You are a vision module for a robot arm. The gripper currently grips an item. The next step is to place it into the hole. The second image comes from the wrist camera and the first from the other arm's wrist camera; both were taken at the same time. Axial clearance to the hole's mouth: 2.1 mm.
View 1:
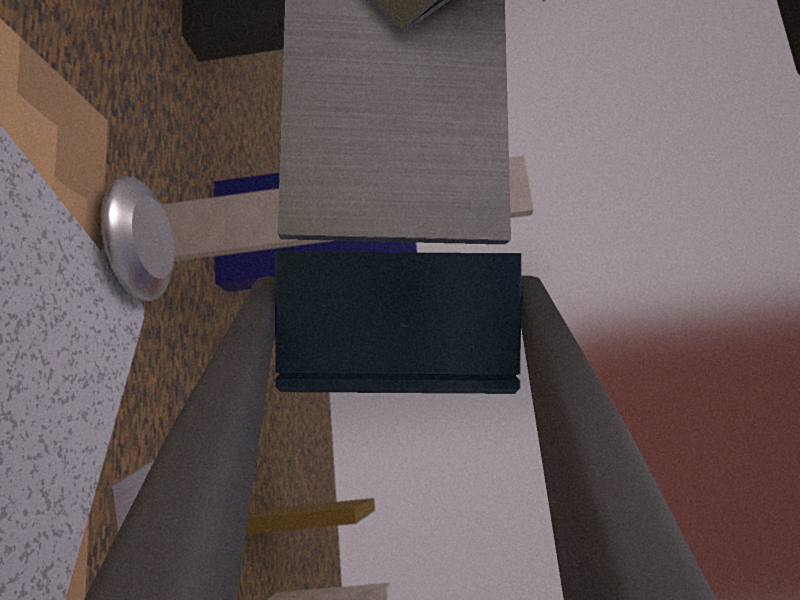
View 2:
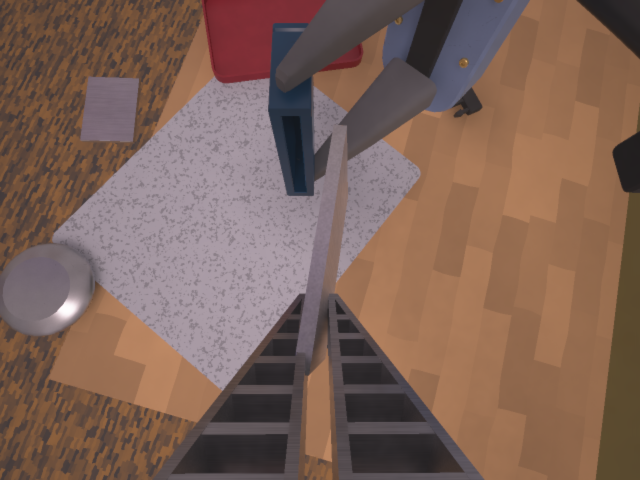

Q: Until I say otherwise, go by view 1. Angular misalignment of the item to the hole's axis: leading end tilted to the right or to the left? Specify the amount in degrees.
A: Right, 0.2°
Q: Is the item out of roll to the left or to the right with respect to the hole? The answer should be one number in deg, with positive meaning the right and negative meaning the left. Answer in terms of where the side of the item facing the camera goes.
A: 5.6
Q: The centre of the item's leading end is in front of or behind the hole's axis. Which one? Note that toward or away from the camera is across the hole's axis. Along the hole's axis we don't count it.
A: In front
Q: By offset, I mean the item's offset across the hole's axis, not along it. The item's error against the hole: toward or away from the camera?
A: Toward
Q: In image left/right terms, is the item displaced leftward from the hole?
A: Yes
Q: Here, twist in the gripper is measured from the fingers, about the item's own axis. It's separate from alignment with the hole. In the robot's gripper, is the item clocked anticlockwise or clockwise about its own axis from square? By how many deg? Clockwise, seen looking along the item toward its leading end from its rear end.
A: Anticlockwise, 5.7°
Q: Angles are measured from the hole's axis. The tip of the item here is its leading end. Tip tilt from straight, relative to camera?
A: 8.9° toward the camera.
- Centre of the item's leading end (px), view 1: [395, 240]
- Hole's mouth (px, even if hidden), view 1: [398, 254]
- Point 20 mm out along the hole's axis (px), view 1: [399, 180]
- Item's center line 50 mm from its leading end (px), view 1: [396, 45]
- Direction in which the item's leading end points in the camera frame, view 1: [0.00, 0.99, -0.14]
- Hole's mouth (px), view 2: [296, 162]
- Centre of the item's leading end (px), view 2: [342, 168]
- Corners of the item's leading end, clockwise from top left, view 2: [333, 124], [347, 125], [348, 197], [339, 196]
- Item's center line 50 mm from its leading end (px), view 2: [324, 287]
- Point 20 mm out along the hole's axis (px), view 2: [295, 207]
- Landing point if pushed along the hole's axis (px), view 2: [342, 163]
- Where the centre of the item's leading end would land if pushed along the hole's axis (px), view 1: [395, 248]
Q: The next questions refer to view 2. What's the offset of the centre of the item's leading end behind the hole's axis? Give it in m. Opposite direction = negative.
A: 0.0006
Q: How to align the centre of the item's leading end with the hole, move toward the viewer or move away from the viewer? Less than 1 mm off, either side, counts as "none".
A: none
